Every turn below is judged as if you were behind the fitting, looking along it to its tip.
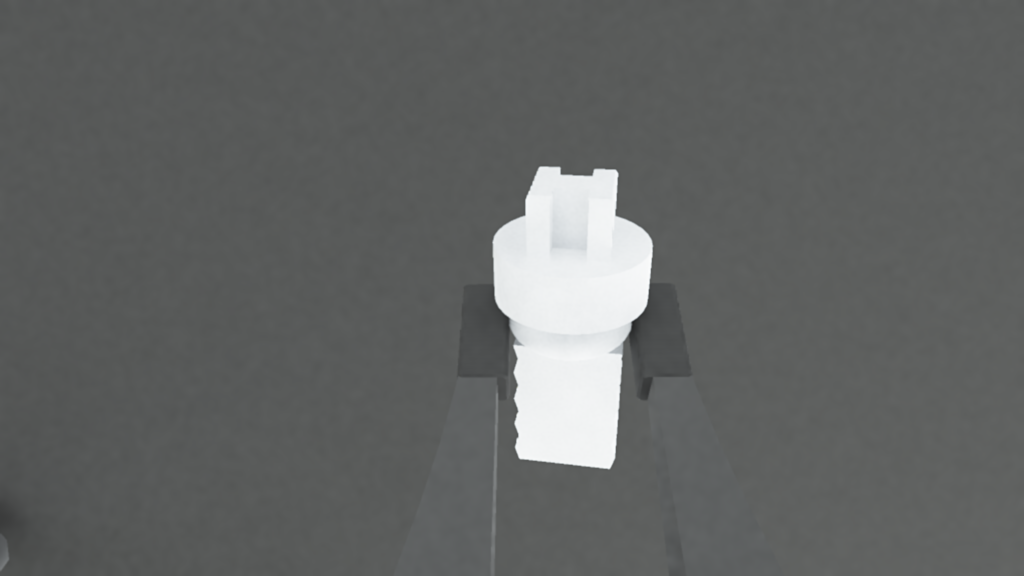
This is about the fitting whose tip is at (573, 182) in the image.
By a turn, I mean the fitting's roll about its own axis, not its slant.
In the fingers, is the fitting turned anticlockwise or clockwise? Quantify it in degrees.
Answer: Anticlockwise, 9°

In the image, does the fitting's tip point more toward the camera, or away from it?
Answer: Toward
